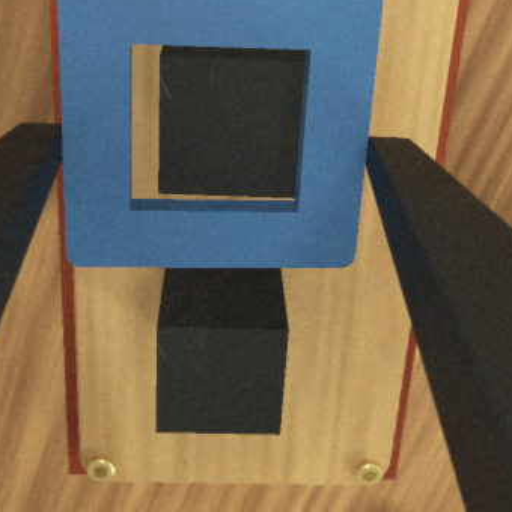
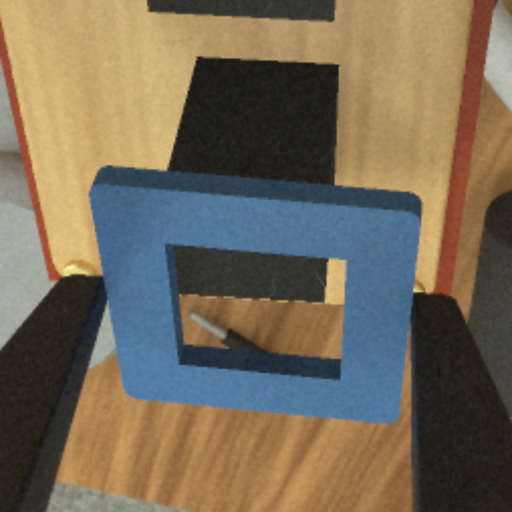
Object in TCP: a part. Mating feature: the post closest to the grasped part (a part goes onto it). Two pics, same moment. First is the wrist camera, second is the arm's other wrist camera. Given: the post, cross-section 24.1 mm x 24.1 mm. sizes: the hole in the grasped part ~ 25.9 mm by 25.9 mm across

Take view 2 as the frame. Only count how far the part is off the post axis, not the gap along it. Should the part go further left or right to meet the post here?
left
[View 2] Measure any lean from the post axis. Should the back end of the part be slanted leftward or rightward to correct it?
It should be slanted rightward.
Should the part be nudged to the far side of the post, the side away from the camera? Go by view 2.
No
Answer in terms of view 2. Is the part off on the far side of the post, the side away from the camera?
Yes
